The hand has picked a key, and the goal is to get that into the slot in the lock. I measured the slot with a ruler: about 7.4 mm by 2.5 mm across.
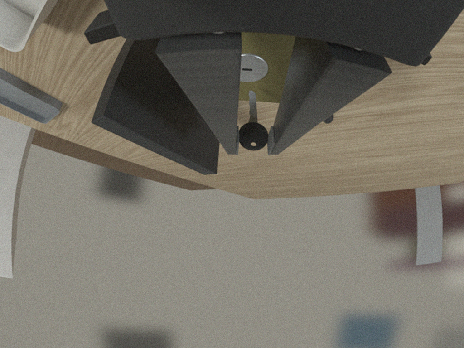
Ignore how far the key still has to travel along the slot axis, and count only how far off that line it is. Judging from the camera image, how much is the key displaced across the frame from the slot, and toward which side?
3 mm toward the right

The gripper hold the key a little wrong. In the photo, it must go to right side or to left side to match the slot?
Left side

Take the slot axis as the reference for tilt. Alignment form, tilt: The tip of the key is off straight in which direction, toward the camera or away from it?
The tip is off straight by 3° away from the camera.

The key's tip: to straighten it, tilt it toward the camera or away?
Toward, by 3°.

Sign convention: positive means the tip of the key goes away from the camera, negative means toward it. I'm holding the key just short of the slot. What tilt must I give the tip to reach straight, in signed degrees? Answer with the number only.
-3

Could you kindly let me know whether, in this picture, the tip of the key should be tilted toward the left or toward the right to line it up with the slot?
The tip should be tilted toward the right.

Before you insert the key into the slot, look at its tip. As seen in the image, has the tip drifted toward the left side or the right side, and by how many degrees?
The left side, 3 degrees

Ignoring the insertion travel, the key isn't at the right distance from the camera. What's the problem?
It's too far from the camera.

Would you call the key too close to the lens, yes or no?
No

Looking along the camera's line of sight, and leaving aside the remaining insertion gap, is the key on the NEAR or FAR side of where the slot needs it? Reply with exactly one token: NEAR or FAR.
FAR
